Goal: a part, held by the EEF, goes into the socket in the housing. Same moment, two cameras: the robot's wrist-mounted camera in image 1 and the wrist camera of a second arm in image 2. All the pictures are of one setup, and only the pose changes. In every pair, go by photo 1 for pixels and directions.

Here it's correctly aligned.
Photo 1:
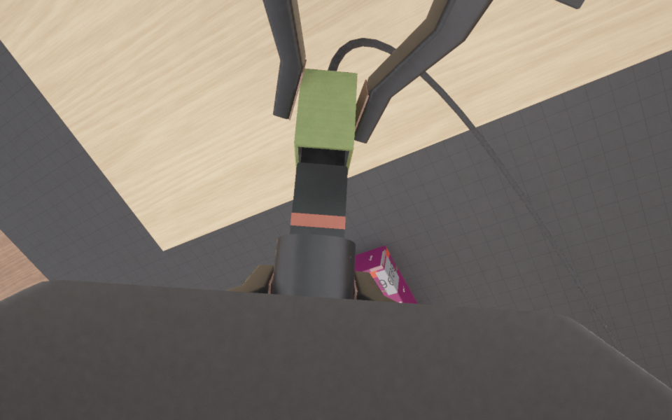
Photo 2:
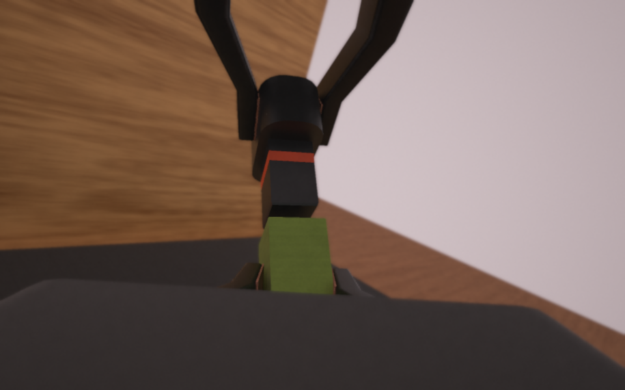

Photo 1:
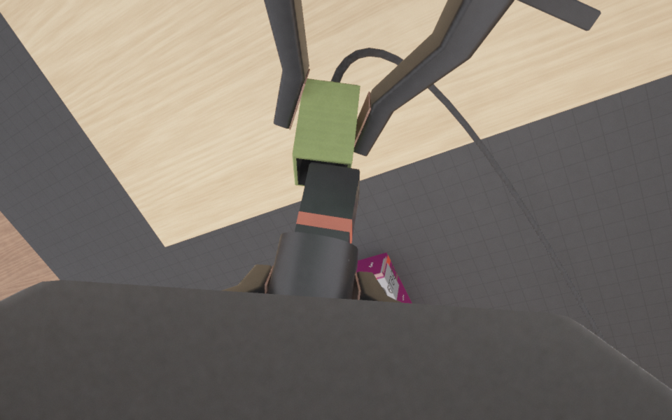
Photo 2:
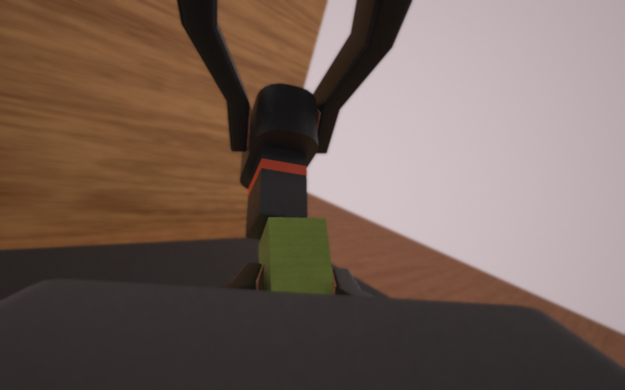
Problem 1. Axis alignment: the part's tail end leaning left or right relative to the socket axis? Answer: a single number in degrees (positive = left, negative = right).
4
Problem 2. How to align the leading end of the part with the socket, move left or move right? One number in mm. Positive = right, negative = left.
-5.6
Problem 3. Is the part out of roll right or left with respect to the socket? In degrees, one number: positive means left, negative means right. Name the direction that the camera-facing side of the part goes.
6

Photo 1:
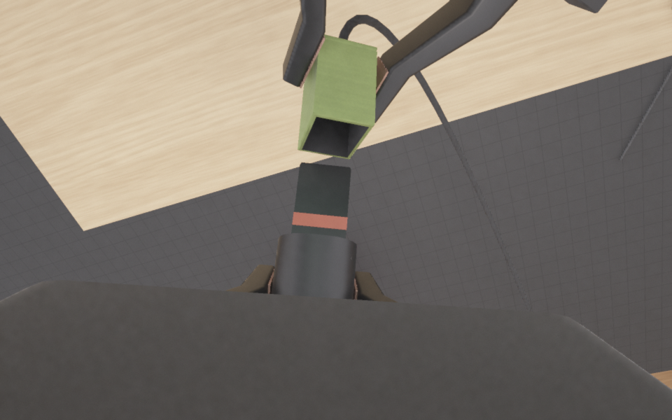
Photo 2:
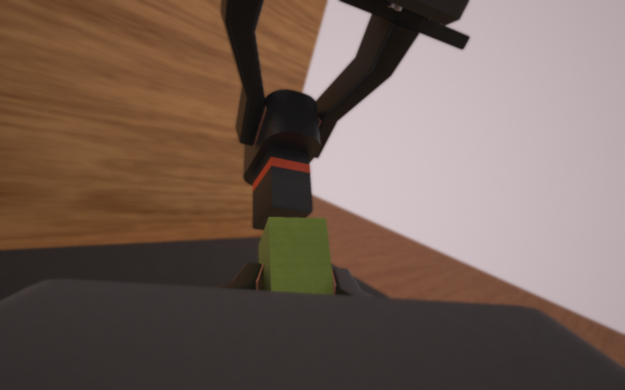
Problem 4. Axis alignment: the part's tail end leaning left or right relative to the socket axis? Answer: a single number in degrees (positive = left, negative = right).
1
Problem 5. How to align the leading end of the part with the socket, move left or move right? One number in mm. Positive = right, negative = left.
2.1
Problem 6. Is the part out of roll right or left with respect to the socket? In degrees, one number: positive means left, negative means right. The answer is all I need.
12

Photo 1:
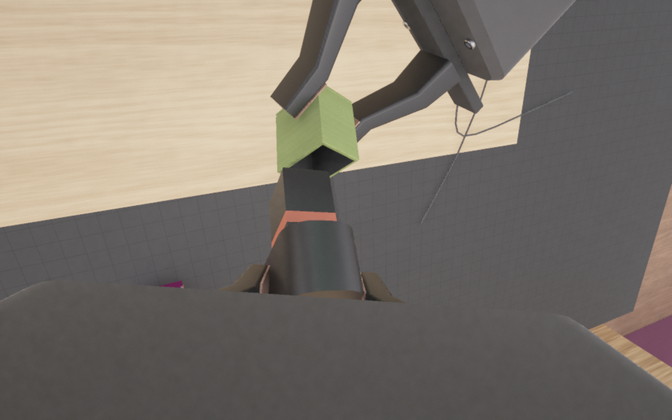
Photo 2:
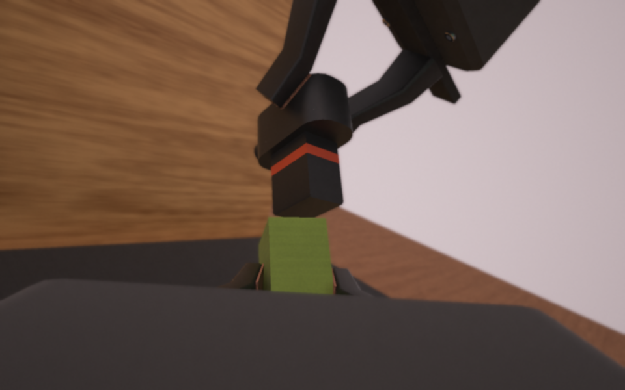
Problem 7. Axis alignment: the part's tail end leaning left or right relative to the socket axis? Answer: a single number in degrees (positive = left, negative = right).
-3
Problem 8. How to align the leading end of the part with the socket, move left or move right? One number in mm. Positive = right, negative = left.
8.3
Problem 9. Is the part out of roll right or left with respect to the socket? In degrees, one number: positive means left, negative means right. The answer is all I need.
26

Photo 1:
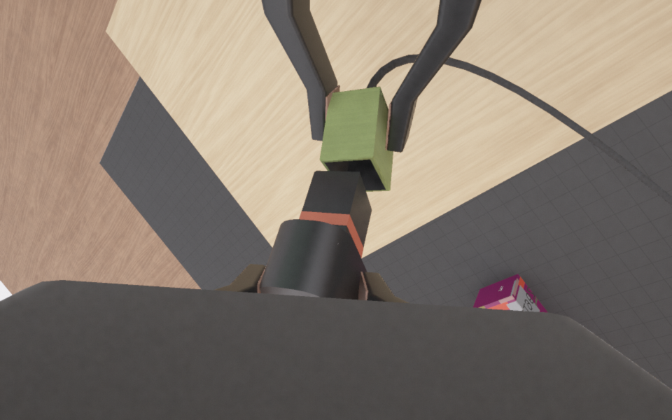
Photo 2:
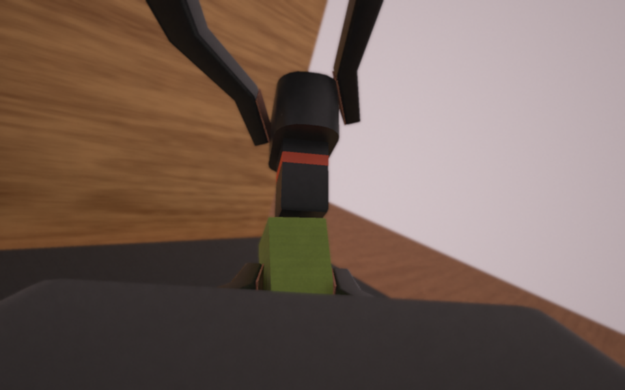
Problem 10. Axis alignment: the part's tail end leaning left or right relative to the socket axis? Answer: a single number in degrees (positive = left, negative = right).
6
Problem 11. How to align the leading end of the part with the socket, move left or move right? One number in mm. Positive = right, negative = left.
3.7
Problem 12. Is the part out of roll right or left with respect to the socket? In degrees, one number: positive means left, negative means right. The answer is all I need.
-4
